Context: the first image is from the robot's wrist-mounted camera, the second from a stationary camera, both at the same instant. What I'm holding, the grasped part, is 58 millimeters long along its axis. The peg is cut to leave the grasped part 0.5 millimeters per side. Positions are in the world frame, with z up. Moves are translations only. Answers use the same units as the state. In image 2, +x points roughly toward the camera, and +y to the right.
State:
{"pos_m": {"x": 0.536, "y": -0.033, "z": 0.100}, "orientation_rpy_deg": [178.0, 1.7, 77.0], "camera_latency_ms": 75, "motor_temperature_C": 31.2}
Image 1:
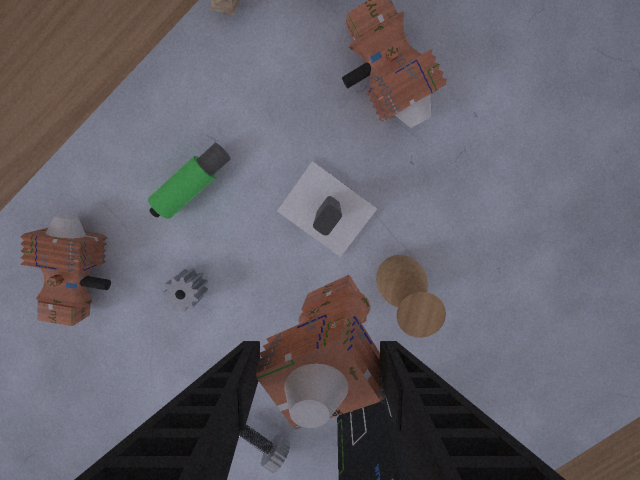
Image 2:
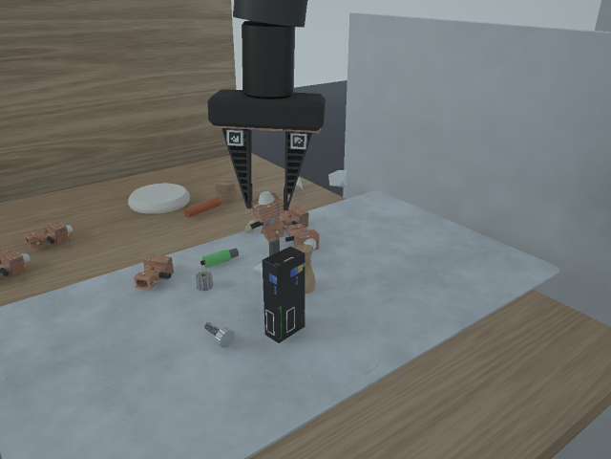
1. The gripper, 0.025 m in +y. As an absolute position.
{"x": 0.536, "y": -0.008, "z": 0.100}
